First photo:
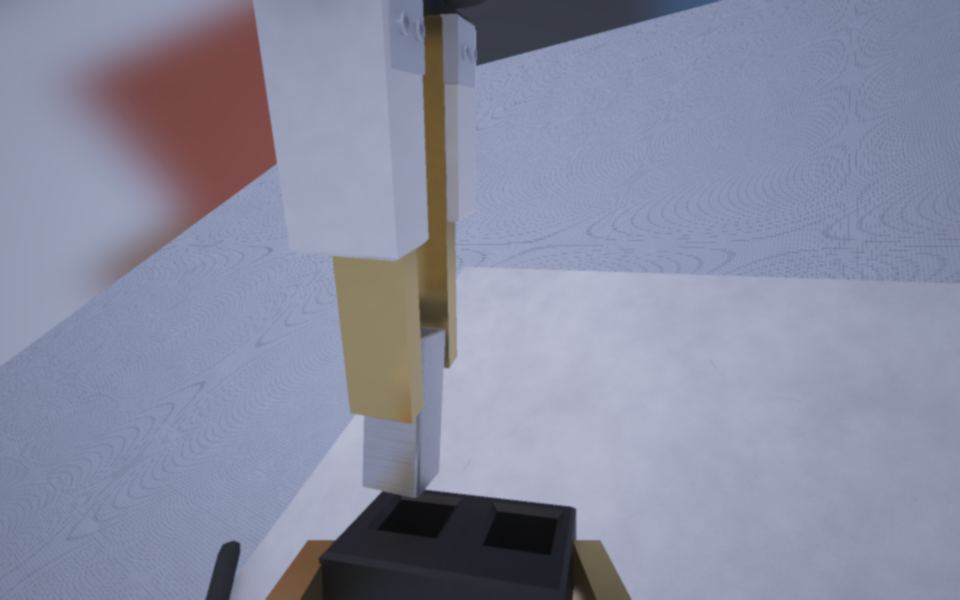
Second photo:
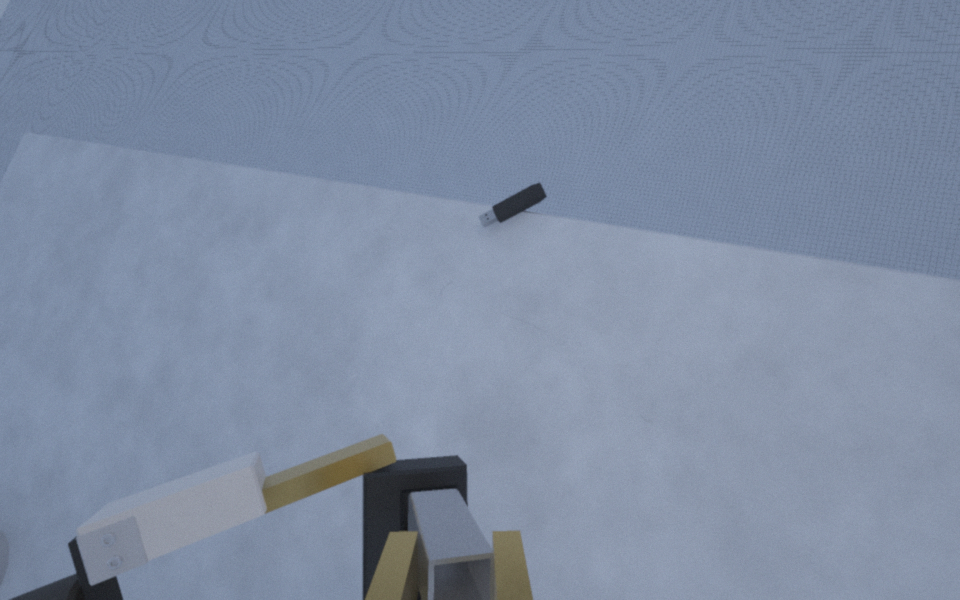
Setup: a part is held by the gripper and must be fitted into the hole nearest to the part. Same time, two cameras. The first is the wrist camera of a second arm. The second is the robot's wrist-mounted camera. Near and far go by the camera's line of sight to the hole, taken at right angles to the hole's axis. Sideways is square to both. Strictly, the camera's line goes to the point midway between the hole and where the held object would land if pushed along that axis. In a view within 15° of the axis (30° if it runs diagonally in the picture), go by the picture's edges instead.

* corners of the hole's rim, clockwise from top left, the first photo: (401, 494), (455, 500), (434, 534), (374, 525)
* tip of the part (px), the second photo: (433, 515)

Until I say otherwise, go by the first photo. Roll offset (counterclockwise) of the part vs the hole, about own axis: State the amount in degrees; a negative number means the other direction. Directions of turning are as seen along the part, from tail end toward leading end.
-0.7
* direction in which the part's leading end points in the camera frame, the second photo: [-0.26, 0.01, 0.97]
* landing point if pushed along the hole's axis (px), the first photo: (403, 511)

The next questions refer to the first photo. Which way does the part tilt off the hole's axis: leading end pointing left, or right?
left

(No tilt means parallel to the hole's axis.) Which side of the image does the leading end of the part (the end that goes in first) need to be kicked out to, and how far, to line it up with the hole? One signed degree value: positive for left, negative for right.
-4.4°
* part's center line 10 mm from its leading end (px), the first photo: (403, 449)
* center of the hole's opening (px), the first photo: (416, 512)
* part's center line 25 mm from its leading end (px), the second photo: (445, 547)
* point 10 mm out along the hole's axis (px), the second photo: (433, 526)
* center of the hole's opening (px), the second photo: (429, 517)
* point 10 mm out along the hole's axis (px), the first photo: (415, 484)
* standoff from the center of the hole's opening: 12 mm
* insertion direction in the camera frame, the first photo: [0.03, 0.99, 0.10]
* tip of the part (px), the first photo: (402, 477)

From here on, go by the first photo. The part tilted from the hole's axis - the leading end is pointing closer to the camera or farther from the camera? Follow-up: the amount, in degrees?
1.8 degrees farther

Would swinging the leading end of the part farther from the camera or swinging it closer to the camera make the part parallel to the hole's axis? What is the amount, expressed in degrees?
1.8 degrees closer

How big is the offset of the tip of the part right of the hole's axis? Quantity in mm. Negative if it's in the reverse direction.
-4

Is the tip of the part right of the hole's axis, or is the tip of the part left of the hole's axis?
left
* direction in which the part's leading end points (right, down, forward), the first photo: [-0.05, 0.99, 0.12]
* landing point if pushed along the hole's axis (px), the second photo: (429, 506)

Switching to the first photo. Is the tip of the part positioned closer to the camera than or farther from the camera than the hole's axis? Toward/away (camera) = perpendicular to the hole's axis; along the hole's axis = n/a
farther

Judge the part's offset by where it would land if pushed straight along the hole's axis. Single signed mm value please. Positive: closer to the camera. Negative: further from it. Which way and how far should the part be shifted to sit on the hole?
2

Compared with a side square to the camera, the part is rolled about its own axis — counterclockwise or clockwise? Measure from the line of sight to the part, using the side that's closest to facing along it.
clockwise

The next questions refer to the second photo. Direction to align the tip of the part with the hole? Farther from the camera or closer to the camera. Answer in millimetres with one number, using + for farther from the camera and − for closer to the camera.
+4
